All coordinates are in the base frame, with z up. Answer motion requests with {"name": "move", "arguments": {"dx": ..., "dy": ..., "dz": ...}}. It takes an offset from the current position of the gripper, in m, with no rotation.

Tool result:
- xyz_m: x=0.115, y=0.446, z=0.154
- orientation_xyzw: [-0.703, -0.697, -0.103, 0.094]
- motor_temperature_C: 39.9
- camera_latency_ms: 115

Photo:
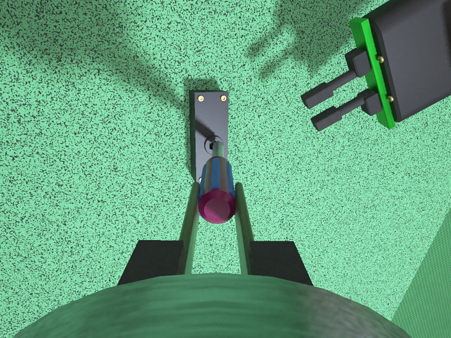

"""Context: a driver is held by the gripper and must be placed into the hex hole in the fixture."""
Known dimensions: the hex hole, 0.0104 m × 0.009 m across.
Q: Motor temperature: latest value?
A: 39.9 C
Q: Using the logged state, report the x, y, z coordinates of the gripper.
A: x=0.115, y=0.446, z=0.154
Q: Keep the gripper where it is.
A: {"name": "move", "arguments": {"dx": 0.000, "dy": 0.000, "dz": 0.000}}
